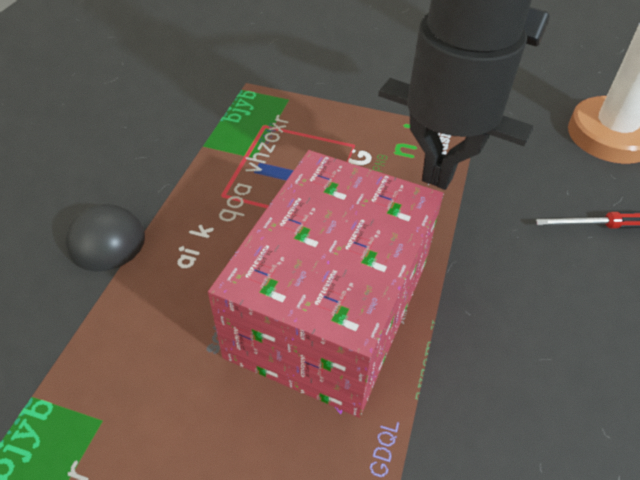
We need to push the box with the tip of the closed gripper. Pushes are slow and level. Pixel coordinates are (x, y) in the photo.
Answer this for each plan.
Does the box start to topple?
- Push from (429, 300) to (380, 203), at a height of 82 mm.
No.
